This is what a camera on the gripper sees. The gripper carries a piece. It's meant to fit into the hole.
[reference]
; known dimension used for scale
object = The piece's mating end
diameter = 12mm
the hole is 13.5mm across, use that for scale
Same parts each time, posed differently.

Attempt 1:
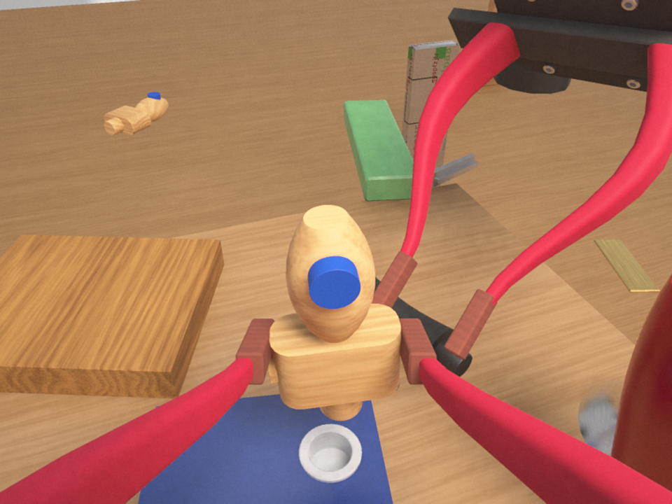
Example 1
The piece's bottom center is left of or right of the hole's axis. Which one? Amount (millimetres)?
Right, 3 mm
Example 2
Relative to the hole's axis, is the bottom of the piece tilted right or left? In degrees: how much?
Right, 3 degrees
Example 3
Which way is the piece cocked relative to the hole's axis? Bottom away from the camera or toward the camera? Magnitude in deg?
0 degrees
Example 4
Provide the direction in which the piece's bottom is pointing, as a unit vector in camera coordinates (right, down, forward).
[0.06, 0.80, 0.60]

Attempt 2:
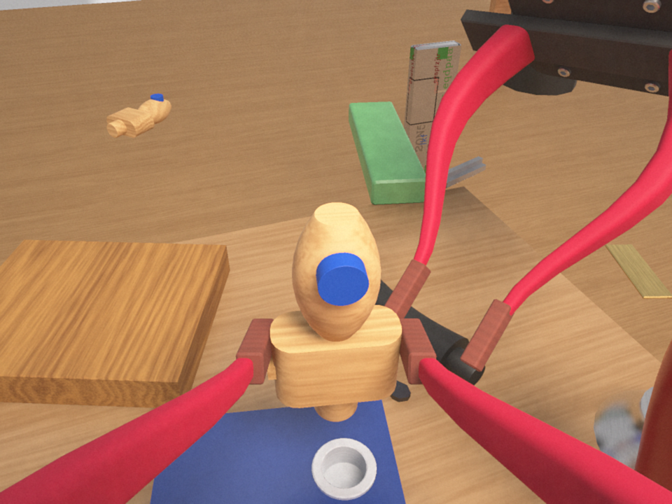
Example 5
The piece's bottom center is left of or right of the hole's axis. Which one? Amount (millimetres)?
Left, 3 mm
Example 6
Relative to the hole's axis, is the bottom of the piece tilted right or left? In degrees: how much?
0 degrees
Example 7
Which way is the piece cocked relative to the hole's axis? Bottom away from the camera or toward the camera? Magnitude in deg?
Toward, 1 degree
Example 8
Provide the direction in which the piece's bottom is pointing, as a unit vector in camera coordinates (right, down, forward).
[0.00, 0.81, 0.59]

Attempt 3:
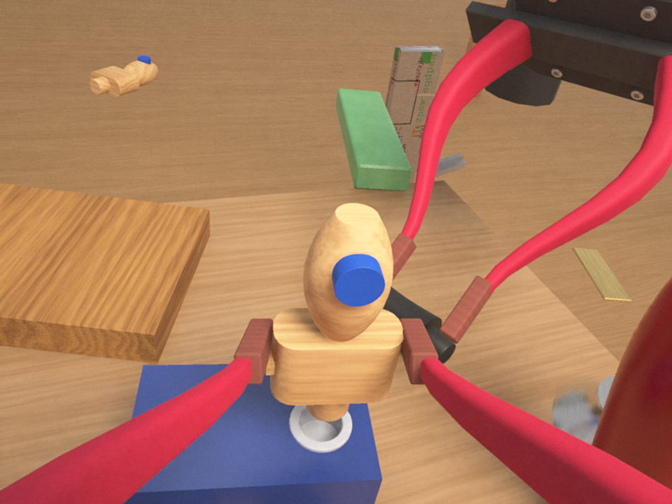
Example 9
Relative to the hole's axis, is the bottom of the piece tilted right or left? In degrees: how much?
Right, 1 degree
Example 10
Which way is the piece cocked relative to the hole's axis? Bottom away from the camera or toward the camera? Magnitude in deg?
Toward, 1 degree
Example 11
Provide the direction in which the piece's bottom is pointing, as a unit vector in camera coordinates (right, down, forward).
[-0.11, 0.81, 0.58]

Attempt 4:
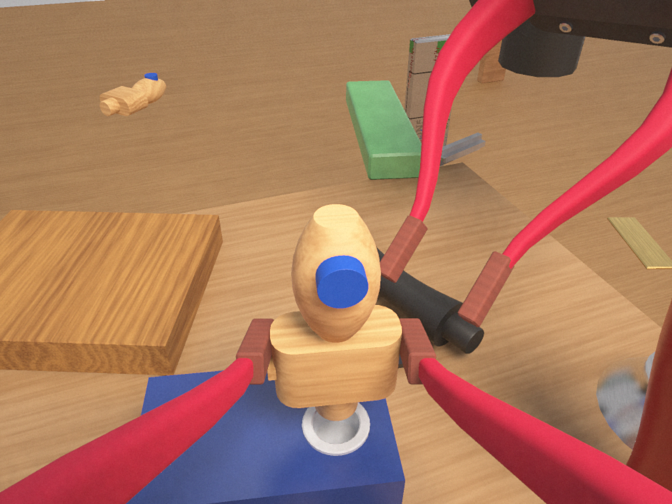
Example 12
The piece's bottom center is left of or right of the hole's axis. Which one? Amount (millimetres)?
0 mm
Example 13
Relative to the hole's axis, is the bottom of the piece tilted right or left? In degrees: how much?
0 degrees
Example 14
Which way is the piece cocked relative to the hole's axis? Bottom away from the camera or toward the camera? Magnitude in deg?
0 degrees
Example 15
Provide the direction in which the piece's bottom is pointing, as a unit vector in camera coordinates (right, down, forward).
[0.00, 0.80, 0.60]

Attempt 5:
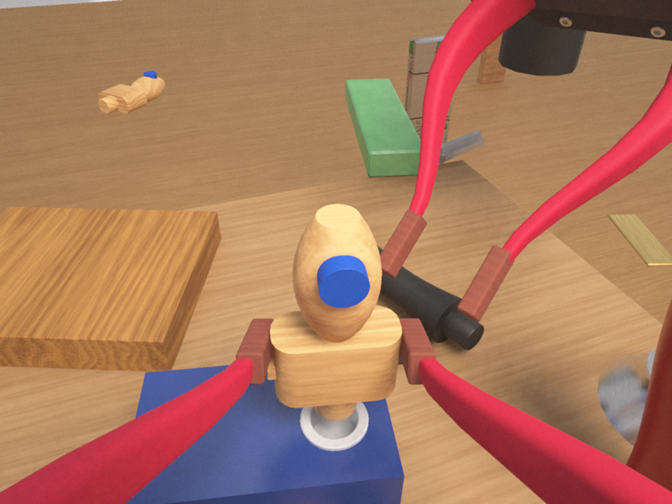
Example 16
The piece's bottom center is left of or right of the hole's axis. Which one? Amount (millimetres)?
0 mm
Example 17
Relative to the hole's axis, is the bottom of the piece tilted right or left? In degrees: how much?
Left, 1 degree
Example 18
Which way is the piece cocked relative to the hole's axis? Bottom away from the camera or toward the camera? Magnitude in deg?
0 degrees
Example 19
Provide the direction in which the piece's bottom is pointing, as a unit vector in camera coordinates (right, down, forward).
[-0.01, 0.80, 0.60]

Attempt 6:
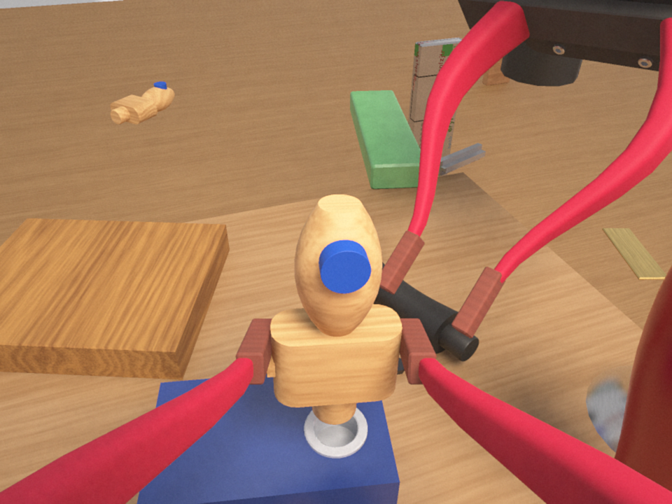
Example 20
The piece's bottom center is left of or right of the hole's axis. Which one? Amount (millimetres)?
Left, 1 mm
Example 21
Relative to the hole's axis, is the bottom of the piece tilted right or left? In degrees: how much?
Left, 1 degree
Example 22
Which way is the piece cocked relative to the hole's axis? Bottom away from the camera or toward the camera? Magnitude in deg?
Toward, 6 degrees
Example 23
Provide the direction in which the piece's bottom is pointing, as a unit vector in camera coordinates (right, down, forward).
[-0.02, 0.86, 0.52]
